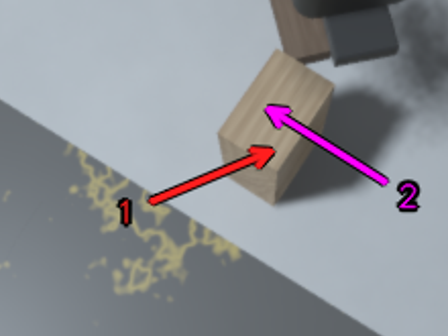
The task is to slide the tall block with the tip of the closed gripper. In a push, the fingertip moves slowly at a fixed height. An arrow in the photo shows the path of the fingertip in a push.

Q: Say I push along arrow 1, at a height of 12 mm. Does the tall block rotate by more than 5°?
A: No
